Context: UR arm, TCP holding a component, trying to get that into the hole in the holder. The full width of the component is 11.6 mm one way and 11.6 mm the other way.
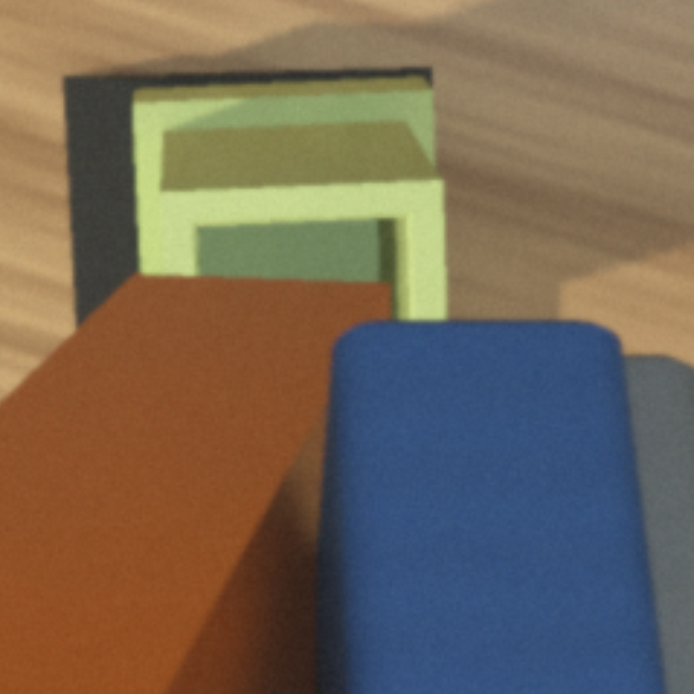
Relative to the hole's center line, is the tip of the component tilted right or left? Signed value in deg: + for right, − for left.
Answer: +11

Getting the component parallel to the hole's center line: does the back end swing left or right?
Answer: Right

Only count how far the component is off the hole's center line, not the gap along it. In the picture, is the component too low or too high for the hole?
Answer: It's too high in the picture.

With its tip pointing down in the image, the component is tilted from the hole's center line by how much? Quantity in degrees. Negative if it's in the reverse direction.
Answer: 0

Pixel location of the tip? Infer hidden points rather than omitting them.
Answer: (261, 403)

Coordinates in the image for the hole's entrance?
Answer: (306, 324)

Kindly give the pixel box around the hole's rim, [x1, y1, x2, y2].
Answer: [197, 217, 413, 430]

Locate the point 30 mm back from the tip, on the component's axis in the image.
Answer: (123, 617)

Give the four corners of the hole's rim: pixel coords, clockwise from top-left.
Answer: (197, 226), (407, 217), (413, 421), (206, 430)

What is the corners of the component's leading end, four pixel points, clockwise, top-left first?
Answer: (134, 273), (391, 282), (387, 534), (135, 520)

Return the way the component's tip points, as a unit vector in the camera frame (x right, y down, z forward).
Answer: [0.19, -0.18, 0.97]

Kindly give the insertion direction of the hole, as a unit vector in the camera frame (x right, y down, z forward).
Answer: [0.00, -0.17, 0.98]

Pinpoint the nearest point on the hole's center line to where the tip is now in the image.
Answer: (346, 505)

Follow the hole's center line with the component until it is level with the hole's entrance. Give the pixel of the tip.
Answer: (241, 247)

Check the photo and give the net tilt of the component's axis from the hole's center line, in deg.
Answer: 11 degrees
